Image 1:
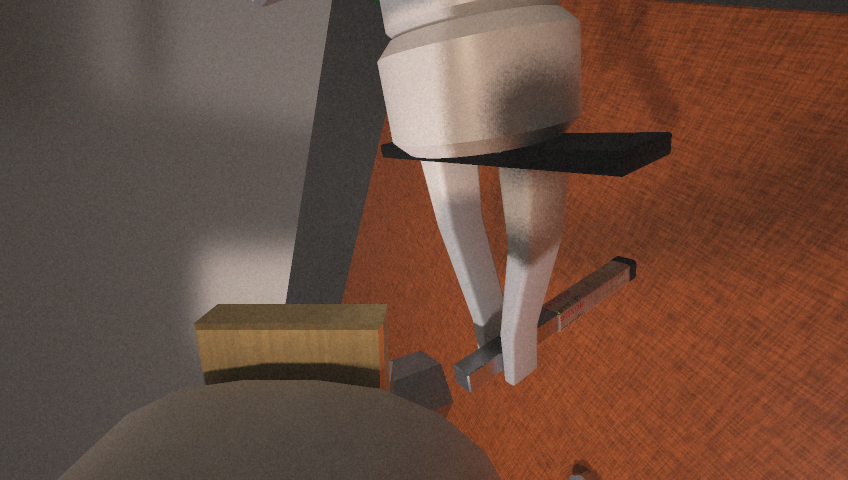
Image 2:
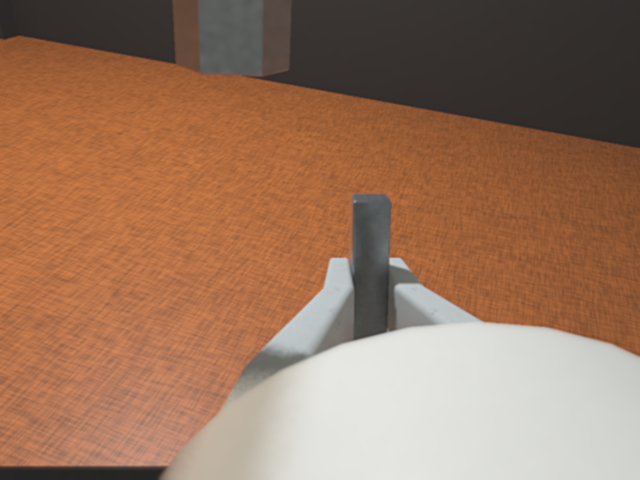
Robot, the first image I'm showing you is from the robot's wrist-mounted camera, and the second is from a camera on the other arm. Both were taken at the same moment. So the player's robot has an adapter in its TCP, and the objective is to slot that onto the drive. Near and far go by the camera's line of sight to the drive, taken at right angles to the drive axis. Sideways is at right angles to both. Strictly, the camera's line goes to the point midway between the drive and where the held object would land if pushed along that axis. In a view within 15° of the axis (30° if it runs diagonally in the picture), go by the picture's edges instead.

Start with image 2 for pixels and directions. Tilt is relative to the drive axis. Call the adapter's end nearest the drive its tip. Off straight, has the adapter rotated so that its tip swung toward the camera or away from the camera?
Away from the camera
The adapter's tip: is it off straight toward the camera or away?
Away, by 11°.
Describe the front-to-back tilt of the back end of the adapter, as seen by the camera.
Leaning toward the camera
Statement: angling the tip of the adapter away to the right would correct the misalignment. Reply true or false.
true
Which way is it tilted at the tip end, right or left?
left
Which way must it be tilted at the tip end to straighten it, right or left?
right
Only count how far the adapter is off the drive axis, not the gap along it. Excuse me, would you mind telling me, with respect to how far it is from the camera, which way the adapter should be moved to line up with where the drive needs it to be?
Farther from the camera
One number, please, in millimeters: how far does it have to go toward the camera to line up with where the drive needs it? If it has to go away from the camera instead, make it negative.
-35 mm
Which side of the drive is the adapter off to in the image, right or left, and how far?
Left, 29 mm
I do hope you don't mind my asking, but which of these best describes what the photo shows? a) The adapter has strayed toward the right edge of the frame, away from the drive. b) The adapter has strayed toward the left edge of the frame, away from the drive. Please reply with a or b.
b
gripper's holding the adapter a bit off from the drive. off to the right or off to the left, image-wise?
to the left
